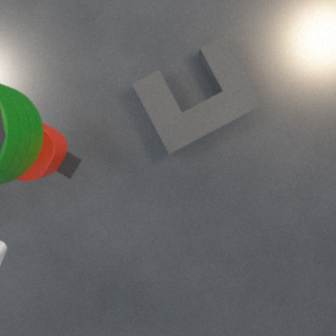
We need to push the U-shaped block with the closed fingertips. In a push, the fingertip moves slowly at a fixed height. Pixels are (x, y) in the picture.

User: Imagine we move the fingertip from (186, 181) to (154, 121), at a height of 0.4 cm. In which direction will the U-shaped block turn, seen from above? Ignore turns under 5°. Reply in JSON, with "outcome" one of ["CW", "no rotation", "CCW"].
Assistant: {"outcome": "CW"}
